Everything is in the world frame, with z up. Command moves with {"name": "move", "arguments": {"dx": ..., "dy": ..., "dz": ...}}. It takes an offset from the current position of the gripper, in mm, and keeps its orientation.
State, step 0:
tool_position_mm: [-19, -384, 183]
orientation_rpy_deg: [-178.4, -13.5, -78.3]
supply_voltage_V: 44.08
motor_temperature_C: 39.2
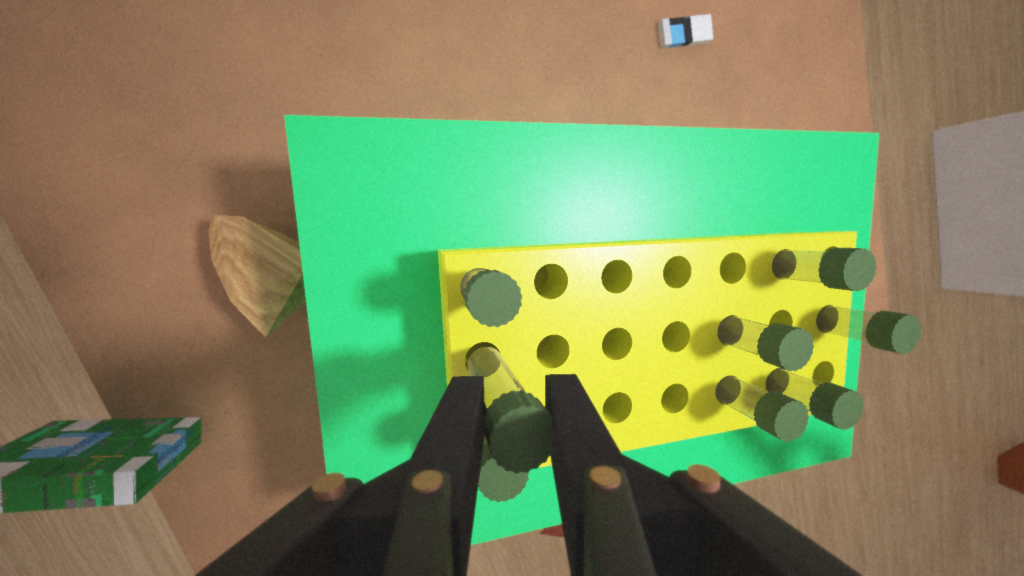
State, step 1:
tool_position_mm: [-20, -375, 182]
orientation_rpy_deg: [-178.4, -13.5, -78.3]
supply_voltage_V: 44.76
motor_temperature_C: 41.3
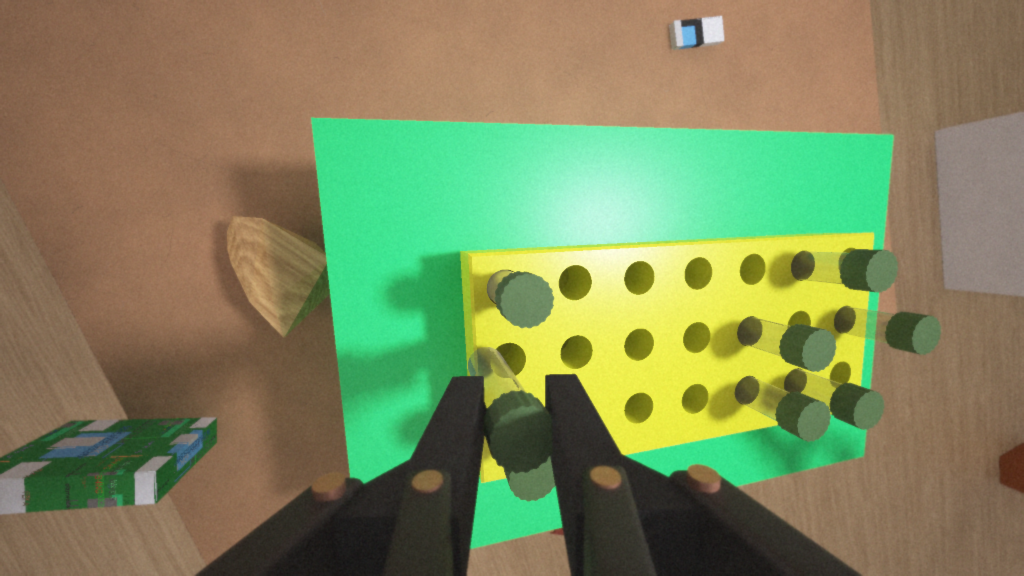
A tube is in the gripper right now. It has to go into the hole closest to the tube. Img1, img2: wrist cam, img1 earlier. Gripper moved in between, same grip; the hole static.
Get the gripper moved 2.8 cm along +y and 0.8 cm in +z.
{"name": "move", "arguments": {"dx": 0, "dy": 28, "dz": 8}}
